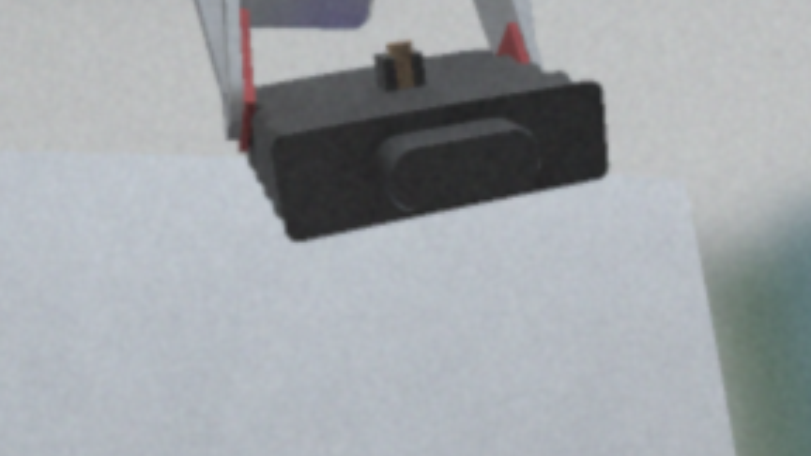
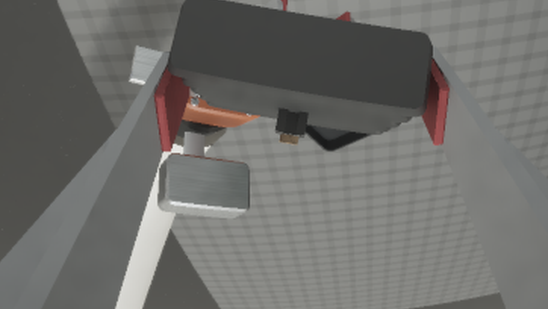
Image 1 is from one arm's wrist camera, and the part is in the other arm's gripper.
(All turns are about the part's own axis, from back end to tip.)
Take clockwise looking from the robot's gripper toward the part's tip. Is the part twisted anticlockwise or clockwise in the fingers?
clockwise

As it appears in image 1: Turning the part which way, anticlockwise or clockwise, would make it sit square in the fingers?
clockwise

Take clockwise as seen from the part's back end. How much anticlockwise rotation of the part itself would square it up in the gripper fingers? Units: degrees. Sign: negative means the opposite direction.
+11.3

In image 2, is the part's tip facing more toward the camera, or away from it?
away

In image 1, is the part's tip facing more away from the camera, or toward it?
toward
